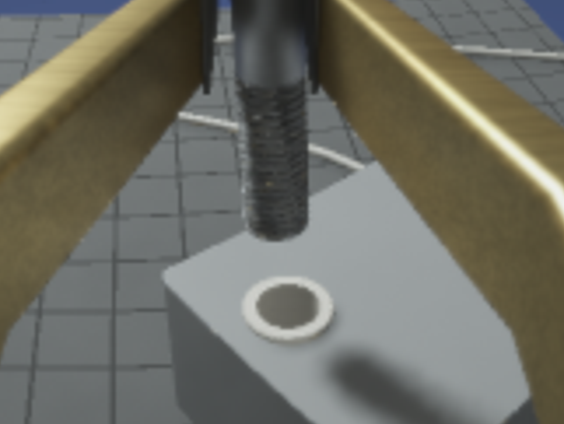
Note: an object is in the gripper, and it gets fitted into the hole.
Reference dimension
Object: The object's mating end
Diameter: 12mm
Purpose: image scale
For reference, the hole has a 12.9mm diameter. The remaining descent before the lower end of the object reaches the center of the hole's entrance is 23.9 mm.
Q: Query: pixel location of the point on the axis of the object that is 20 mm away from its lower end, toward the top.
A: (273, 135)
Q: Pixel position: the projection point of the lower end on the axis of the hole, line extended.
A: (291, 219)
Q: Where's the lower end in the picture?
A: (276, 222)
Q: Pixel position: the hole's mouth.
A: (288, 305)
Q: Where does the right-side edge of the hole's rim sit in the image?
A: (320, 306)
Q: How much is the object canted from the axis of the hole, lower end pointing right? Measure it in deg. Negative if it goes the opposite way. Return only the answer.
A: 2.3
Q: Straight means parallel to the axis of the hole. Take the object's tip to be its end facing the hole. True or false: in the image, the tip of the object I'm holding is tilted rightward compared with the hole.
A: True
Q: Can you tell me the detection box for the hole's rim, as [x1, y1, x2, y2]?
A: [255, 283, 320, 329]
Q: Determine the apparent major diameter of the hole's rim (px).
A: 65
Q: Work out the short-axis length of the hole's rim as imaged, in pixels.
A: 45
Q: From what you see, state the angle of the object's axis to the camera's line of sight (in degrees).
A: 48.5
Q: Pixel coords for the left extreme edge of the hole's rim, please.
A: (256, 305)
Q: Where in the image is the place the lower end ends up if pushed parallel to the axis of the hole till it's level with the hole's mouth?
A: (275, 308)
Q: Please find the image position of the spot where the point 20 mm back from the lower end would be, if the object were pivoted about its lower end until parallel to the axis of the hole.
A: (277, 134)
